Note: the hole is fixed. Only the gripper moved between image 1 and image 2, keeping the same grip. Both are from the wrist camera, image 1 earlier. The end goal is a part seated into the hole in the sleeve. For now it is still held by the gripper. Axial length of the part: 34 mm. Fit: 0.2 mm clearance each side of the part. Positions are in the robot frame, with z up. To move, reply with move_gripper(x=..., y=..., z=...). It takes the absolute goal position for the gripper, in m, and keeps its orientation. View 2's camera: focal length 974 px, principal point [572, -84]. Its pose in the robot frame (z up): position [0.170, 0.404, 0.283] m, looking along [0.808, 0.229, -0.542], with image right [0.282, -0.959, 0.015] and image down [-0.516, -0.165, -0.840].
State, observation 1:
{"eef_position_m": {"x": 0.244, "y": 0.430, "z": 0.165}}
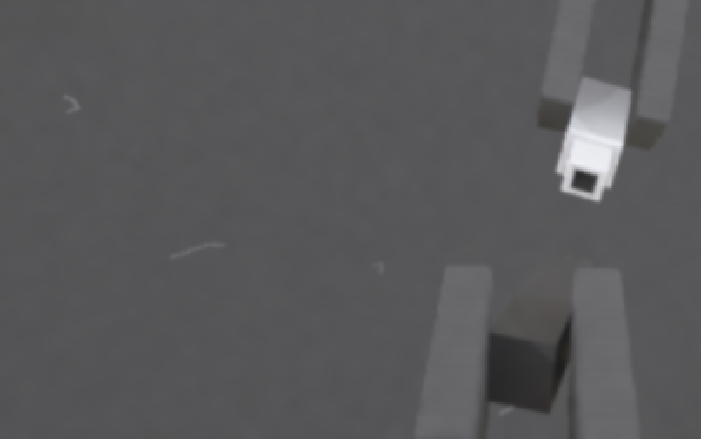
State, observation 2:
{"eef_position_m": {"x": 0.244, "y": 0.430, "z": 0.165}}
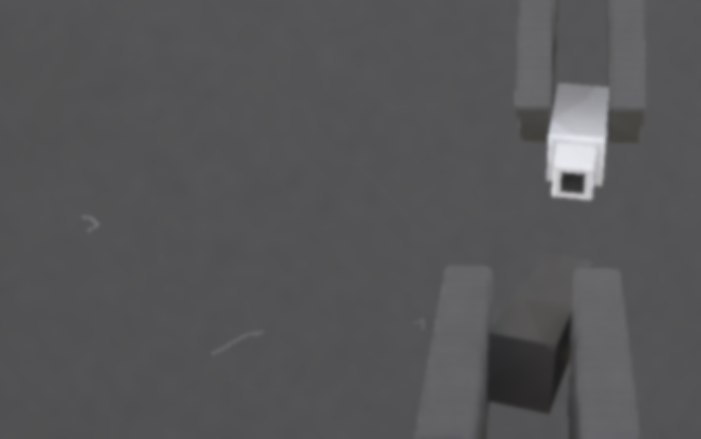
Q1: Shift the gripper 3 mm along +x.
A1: move_gripper(x=0.247, y=0.430, z=0.165)

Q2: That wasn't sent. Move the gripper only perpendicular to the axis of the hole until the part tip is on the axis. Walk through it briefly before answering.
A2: Now at {"x": 0.244, "y": 0.430, "z": 0.165}
Move by {"x": 0.001, "y": 0.002, "z": 0.005}
x: 0.244 + 0.001 = 0.245
y: 0.430 + 0.002 = 0.432
z: 0.165 + 0.005 = 0.170
So: move_gripper(x=0.245, y=0.432, z=0.170)
